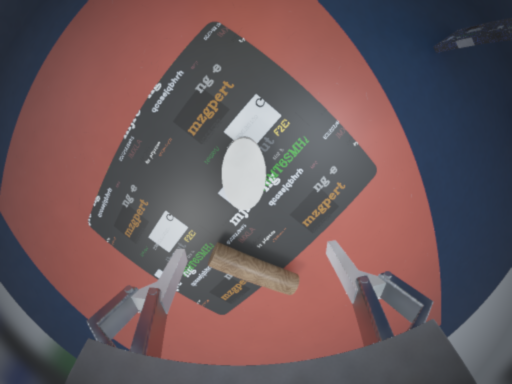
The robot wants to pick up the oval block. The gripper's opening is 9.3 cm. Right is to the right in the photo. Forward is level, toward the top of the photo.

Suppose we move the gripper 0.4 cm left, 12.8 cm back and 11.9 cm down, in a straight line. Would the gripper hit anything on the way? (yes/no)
yes
